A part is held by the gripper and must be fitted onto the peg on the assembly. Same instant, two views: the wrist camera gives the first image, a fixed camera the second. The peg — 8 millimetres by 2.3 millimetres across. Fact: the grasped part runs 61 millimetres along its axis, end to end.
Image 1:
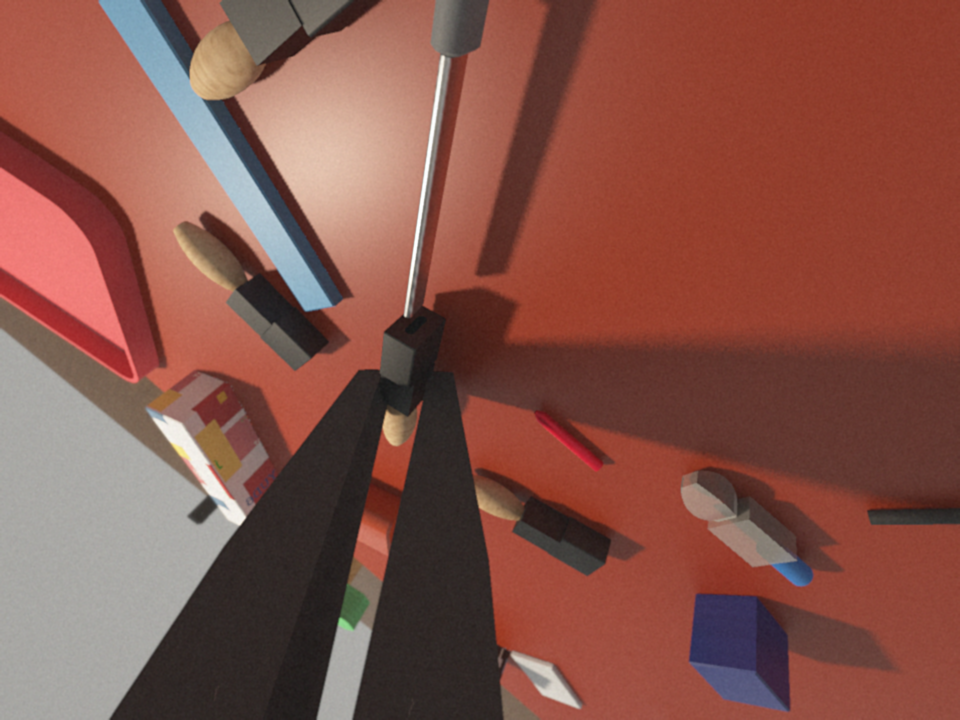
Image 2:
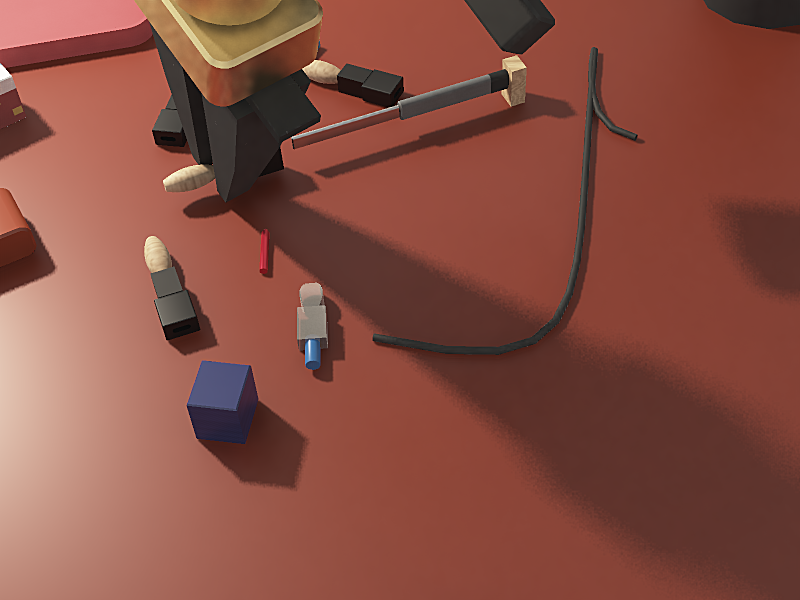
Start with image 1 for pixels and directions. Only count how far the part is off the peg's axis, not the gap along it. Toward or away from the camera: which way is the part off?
Away from the camera

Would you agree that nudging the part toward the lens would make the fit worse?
No

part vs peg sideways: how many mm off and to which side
1.3 mm, right

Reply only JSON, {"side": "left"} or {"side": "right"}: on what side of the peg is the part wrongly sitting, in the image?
{"side": "right"}

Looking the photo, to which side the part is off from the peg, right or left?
Right
